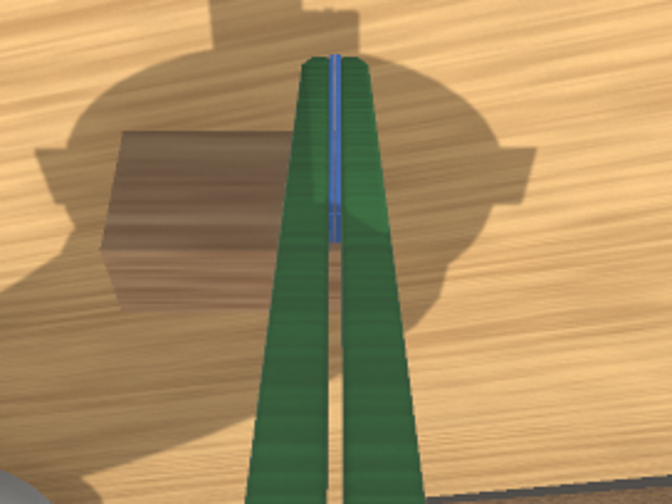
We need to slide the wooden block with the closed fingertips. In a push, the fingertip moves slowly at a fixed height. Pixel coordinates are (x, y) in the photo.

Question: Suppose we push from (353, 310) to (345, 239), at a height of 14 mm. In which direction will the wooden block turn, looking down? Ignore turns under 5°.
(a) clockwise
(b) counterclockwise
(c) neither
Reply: b

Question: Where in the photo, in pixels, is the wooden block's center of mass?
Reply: (239, 221)

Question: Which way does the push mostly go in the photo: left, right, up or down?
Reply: up
